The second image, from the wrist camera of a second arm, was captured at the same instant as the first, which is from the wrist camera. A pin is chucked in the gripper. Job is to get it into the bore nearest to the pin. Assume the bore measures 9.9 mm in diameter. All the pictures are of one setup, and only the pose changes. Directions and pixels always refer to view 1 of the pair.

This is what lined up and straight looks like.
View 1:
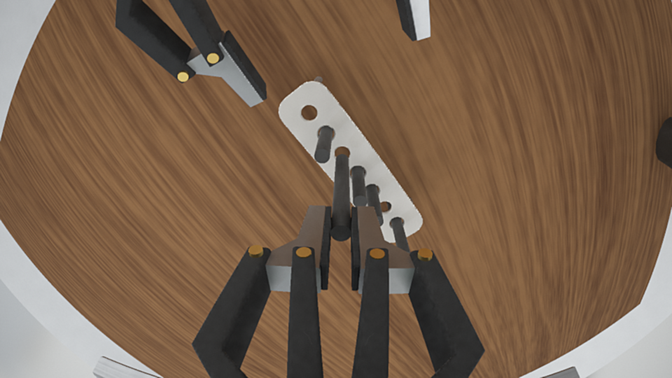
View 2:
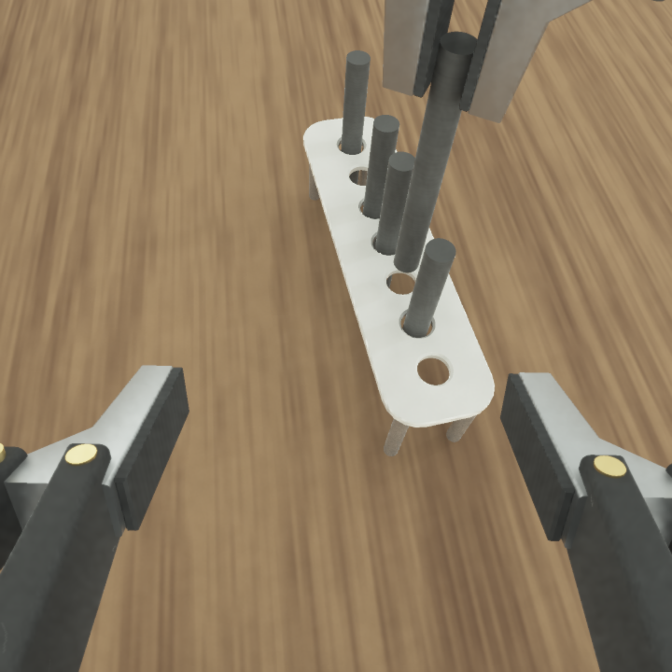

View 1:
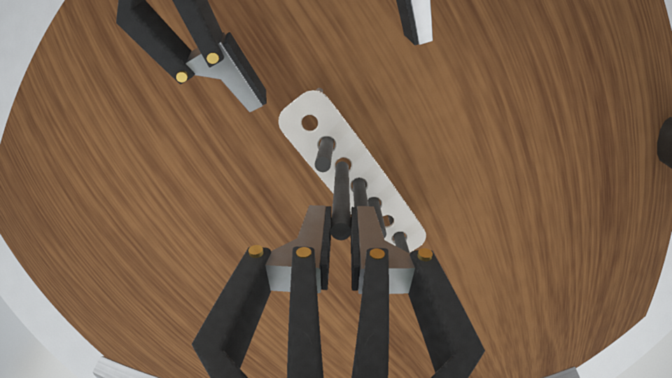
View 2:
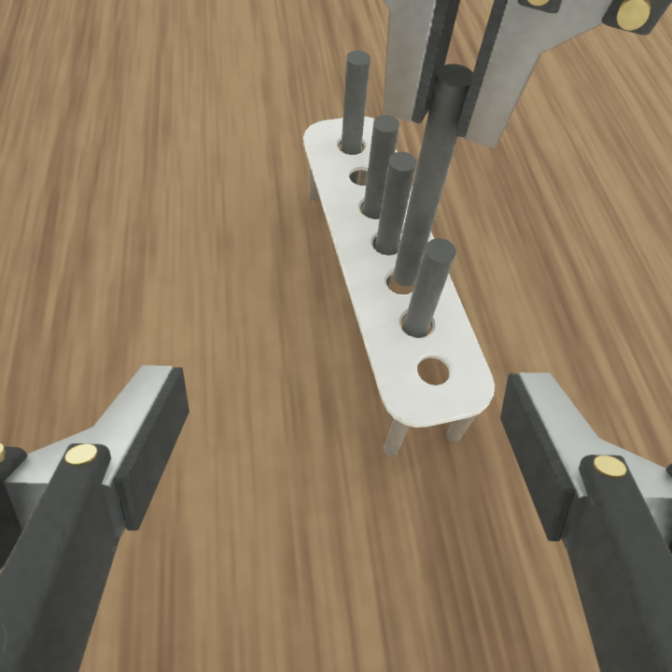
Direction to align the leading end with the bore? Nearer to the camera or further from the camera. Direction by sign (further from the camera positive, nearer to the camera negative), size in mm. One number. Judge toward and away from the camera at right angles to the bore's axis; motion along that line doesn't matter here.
-0.3

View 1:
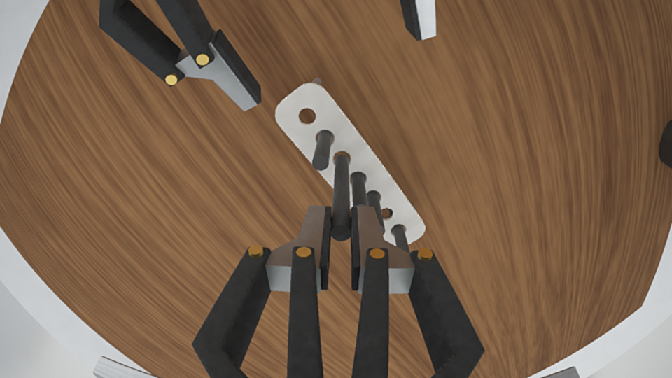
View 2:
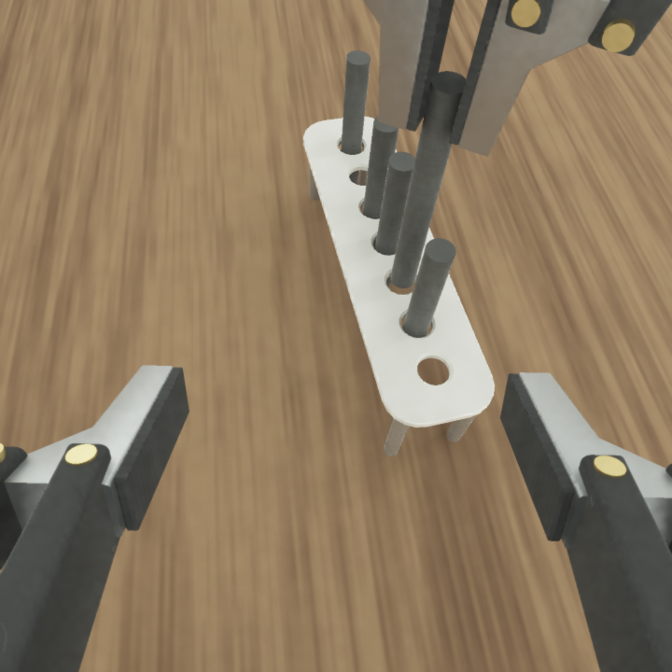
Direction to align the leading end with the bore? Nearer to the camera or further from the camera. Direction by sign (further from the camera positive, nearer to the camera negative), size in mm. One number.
-0.5

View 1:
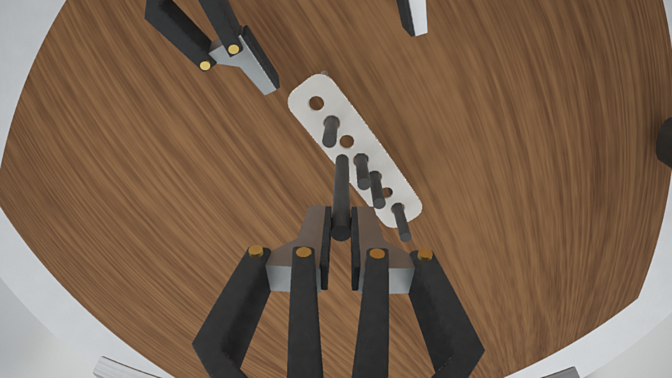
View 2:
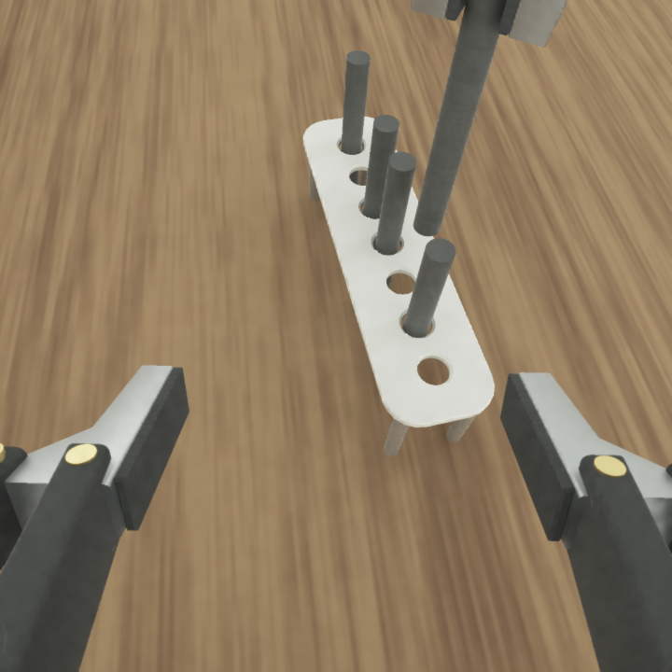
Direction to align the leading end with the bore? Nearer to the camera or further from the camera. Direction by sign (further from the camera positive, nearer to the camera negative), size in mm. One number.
-2.4

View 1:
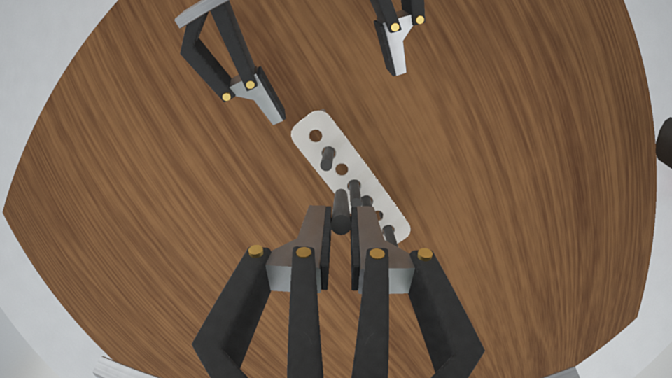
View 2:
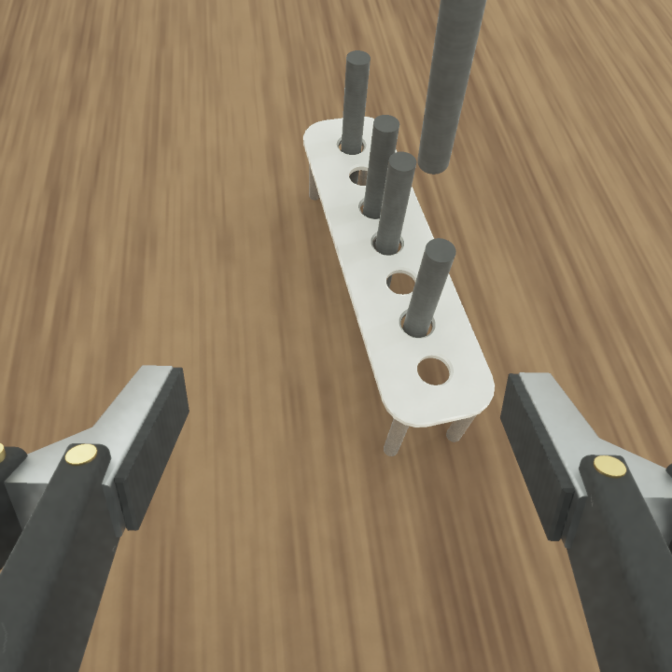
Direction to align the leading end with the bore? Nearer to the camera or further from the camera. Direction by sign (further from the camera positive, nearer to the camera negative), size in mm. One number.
-2.2

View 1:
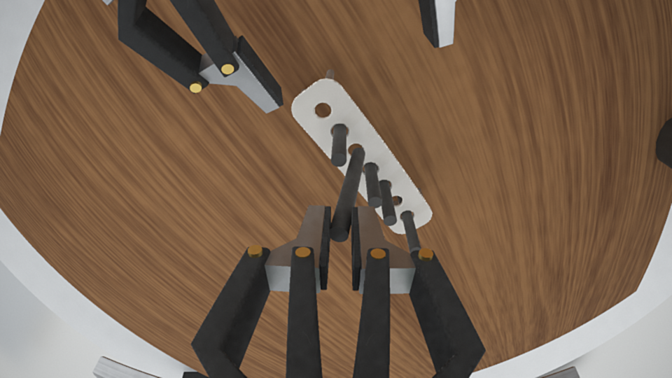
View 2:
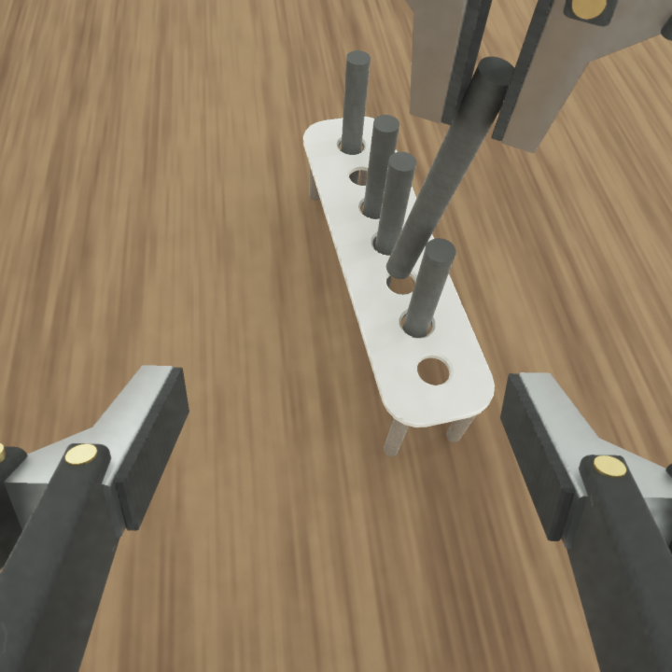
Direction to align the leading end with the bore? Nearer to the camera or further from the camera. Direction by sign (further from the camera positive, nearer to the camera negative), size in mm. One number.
3.5
